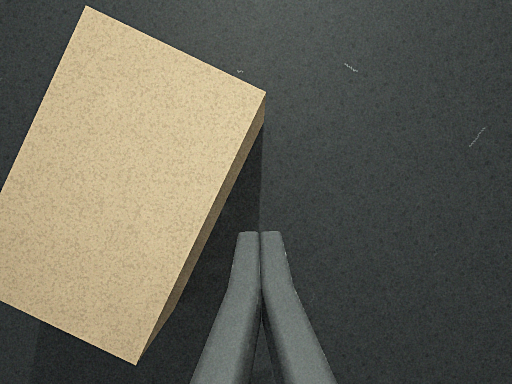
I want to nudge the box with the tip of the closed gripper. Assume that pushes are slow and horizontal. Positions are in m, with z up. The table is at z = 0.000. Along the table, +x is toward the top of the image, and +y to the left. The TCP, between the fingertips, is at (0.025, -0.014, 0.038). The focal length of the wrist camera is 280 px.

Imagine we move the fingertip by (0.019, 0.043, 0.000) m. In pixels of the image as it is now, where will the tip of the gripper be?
(161, 206)

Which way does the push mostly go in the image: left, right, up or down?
left

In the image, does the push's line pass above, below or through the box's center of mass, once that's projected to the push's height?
Through it

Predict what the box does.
It slides along with almost no turn.

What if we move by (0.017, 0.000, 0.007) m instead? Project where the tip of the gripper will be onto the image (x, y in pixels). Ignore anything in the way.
(260, 214)

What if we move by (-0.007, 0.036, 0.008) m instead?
(172, 270)

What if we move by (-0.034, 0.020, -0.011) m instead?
(218, 315)

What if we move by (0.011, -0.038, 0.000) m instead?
(346, 224)

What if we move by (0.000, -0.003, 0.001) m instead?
(267, 250)

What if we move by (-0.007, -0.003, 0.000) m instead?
(267, 265)

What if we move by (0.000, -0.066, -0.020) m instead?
(389, 241)
